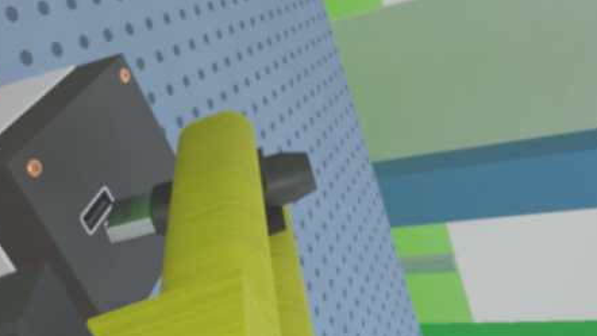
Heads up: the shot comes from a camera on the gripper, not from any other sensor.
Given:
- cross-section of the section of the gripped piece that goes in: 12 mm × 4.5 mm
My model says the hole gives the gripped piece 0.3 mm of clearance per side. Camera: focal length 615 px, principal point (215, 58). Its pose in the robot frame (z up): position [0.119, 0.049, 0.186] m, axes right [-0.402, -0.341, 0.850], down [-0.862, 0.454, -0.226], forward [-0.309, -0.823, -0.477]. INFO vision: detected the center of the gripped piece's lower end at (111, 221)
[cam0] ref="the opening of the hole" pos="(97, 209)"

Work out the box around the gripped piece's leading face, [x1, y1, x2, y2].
[104, 201, 117, 243]

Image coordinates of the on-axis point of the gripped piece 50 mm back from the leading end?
(301, 172)

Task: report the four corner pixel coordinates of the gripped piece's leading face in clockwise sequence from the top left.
(111, 201), (117, 214), (110, 243), (104, 229)

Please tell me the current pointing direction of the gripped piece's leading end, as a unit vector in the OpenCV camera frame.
[-0.96, 0.27, 0.10]

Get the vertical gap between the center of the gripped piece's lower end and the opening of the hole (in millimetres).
9.0 mm

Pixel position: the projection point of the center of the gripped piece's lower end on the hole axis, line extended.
(123, 206)

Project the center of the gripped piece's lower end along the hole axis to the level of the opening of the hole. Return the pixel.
(85, 225)

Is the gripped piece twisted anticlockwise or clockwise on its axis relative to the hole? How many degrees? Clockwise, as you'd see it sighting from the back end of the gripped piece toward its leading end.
0 degrees

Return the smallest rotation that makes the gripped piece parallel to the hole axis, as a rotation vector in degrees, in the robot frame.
[-22, 7, 0]

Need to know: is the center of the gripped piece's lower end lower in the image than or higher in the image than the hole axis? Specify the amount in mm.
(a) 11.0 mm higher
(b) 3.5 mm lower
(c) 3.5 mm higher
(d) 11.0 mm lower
b

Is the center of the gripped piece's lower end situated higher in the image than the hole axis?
No

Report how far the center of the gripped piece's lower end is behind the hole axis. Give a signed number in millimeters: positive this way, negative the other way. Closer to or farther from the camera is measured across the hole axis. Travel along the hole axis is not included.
-5.4

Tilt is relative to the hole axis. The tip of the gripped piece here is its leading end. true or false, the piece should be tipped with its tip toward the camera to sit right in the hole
false

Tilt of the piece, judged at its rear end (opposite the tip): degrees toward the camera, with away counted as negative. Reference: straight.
-22°

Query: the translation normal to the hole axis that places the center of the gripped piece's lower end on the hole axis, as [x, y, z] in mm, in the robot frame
[-0.3, -6.5, 0.0]

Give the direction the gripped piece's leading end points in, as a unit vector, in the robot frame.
[0.12, 0.37, -0.92]

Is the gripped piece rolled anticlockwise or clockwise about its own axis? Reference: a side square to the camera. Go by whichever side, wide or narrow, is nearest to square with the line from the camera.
Anticlockwise

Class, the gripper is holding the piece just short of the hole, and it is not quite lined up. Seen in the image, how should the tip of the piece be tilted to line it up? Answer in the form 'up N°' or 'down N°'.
up 6°

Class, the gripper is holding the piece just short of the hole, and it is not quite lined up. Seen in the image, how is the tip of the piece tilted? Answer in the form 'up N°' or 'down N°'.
down 6°
